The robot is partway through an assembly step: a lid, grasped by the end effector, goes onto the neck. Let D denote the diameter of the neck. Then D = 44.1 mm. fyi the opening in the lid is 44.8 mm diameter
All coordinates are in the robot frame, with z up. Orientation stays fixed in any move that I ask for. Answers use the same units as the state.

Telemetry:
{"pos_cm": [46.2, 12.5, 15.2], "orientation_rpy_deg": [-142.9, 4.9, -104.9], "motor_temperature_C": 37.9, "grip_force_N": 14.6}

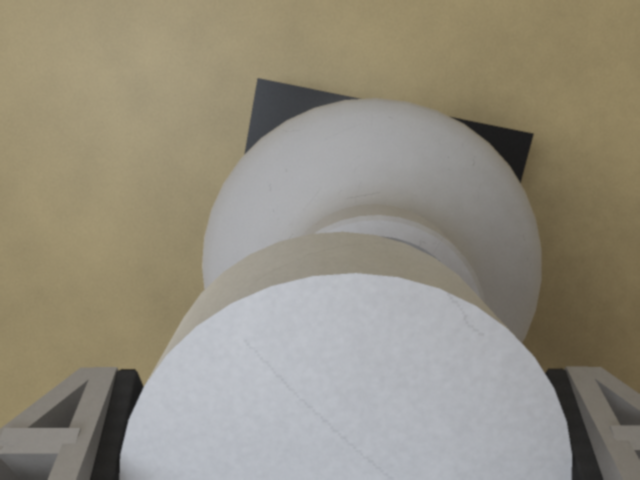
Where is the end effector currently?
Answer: [46.2, 12.5, 15.2]
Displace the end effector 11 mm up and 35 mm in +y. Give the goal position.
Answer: [46.2, 16.0, 16.3]
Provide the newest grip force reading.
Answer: 14.6 N
